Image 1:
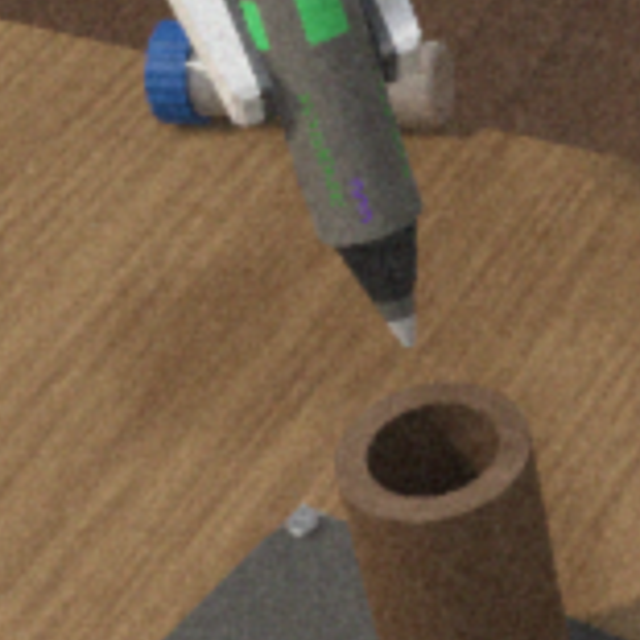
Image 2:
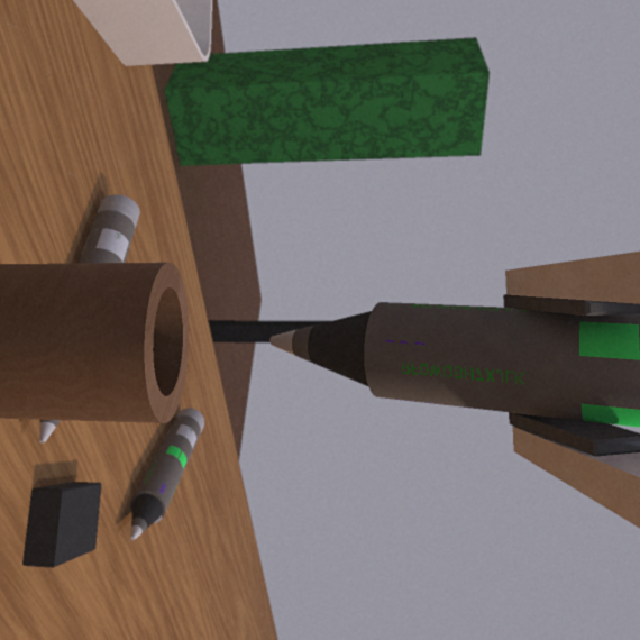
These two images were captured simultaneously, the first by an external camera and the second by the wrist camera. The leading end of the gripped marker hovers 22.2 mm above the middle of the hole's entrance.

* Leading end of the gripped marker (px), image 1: [409, 344]
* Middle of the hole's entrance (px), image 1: [432, 449]
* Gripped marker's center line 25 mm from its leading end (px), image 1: [366, 208]
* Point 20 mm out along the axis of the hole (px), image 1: [413, 364]
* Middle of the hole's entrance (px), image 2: [169, 340]
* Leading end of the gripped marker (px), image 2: [272, 340]
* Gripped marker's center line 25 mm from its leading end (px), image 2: [393, 350]
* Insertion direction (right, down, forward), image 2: [-0.99, 0.02, 0.16]
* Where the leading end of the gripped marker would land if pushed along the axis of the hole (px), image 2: [165, 339]
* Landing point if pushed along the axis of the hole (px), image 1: [430, 438]
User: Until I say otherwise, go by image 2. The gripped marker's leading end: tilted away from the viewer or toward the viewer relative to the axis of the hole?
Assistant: Away
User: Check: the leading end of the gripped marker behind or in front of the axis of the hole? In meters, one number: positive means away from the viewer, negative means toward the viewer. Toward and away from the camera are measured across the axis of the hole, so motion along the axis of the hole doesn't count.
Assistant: -0.0026
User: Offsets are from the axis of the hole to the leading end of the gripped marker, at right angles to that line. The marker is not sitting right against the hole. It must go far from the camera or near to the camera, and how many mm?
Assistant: Far from the camera, by 2.6 mm.
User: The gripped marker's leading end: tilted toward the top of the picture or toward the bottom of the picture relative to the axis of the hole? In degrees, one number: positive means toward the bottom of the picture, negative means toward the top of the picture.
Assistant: -3
